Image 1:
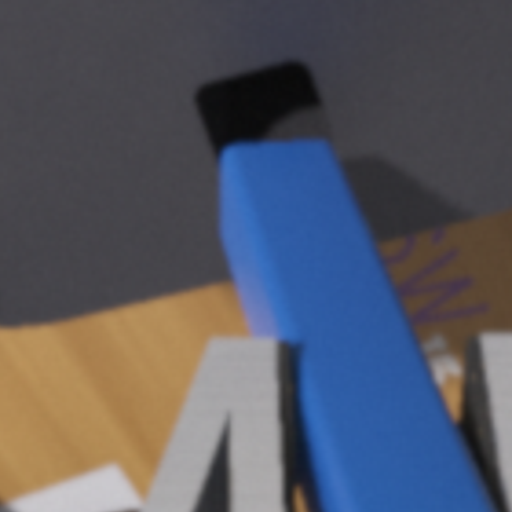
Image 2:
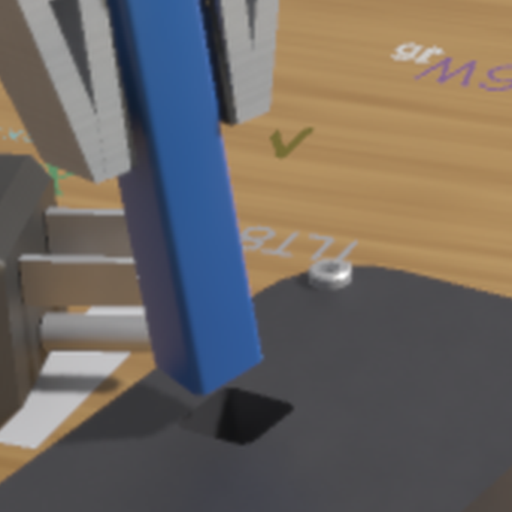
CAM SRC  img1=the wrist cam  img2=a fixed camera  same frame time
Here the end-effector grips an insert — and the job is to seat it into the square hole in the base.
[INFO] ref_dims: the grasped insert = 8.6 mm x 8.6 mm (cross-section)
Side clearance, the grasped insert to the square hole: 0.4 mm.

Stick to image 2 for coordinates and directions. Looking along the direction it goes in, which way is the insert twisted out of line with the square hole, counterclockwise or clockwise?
It's twisted 18° clockwise out of line.
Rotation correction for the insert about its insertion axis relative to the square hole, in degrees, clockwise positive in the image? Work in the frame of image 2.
-18
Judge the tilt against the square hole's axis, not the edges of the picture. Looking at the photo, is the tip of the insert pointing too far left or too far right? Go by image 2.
It's pointing too far right.
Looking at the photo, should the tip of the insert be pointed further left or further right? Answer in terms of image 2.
It should be pointed further left.
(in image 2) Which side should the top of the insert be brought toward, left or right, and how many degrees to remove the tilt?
Right, 4°
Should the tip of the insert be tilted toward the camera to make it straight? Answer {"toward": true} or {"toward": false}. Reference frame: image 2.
{"toward": true}
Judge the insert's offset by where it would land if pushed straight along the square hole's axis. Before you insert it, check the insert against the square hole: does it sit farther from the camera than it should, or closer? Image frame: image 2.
Farther
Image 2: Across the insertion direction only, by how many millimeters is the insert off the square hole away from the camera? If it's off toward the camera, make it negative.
+1.7 mm
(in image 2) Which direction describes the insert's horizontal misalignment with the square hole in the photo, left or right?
Left
